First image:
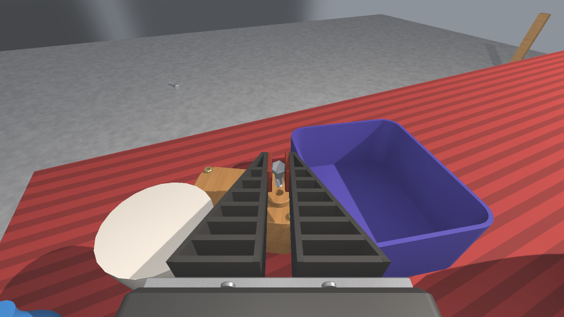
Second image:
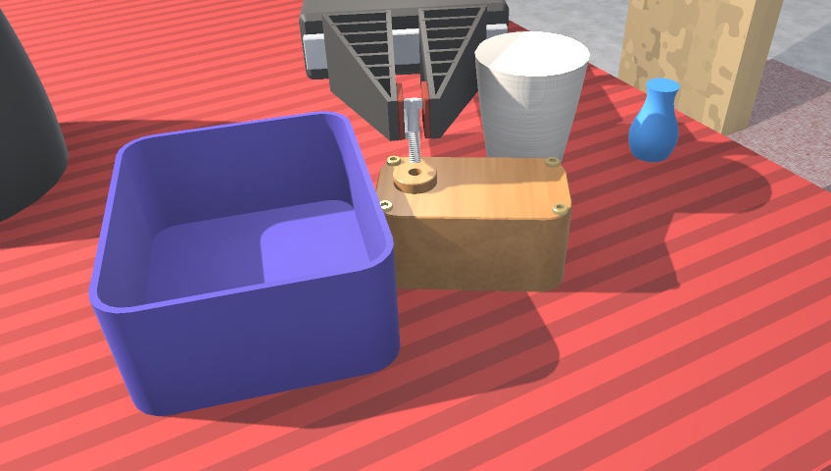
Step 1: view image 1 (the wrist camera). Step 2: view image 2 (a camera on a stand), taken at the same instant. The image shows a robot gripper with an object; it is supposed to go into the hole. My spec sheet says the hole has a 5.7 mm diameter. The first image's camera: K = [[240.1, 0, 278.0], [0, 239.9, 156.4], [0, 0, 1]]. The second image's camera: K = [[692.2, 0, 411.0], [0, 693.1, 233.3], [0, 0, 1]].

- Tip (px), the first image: (279, 184)
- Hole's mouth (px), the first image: (279, 192)
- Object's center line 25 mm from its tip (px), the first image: (278, 166)
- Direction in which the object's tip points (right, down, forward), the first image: [0.02, 0.50, 0.86]
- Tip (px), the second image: (415, 162)
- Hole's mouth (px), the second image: (414, 172)
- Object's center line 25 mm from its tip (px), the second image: (412, 99)
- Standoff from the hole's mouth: 6 mm
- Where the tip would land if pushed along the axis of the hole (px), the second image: (415, 174)
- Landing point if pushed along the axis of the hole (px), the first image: (279, 190)
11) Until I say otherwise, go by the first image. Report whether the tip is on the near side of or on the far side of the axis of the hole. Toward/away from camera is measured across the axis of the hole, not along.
Far side
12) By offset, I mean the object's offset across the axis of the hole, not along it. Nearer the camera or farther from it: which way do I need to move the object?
Nearer the camera.
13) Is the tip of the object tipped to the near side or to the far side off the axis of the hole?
Far side
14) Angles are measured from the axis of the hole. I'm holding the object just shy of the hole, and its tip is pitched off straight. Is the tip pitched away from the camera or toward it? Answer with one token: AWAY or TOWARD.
AWAY
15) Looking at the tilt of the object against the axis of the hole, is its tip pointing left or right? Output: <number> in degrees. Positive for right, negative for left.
1
